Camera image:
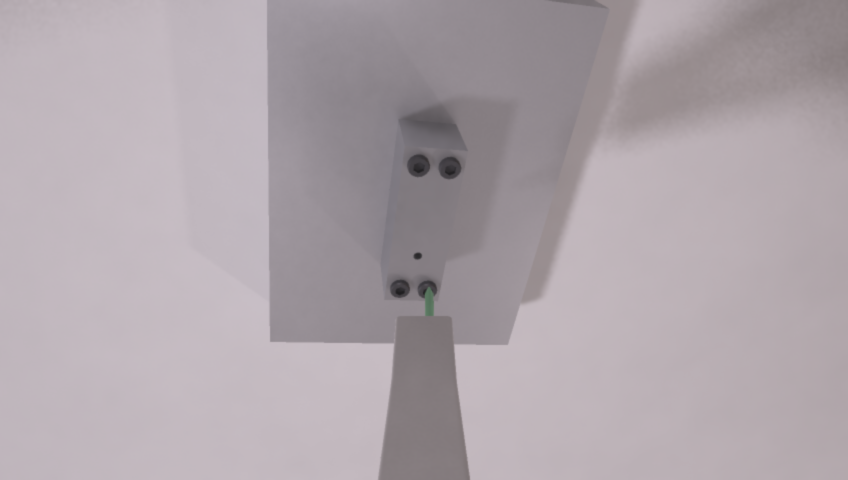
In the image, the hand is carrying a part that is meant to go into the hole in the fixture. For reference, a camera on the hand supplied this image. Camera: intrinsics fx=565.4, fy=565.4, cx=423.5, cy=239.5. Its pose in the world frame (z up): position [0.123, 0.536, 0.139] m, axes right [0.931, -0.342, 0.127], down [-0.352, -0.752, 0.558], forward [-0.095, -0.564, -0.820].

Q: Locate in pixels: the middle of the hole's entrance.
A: (417, 256)

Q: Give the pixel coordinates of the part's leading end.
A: (429, 287)

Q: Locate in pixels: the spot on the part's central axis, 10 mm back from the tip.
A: (429, 308)

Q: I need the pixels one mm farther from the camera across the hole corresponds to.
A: 2.5

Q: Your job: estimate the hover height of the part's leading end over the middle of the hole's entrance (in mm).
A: 17.3

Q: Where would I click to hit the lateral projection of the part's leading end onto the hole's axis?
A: (424, 289)

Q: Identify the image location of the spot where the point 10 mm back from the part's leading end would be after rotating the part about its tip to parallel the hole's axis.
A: (433, 309)

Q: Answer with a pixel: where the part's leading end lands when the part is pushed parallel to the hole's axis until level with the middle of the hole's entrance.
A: (421, 253)

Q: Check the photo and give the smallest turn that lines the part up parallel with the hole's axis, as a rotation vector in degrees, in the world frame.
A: [5, 6, 0]

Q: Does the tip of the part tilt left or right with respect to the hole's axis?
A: right

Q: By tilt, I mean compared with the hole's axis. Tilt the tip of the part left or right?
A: Left

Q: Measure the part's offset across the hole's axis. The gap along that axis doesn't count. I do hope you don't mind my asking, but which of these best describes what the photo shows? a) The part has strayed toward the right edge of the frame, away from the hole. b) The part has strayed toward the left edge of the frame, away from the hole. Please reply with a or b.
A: a

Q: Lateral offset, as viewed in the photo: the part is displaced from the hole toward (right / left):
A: Right

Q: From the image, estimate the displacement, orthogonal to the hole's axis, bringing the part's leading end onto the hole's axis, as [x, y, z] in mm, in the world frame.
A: [-1.6, -0.4, 0.0]

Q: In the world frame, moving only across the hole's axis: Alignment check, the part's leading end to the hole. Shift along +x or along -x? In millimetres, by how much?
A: 1.6 mm -x

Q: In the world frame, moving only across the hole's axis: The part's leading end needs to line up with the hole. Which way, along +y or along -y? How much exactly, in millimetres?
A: 0.4 mm -y

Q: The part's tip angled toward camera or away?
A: away

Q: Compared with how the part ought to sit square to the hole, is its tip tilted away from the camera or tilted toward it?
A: Away from the camera

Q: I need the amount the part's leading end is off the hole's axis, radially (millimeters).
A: 1.6
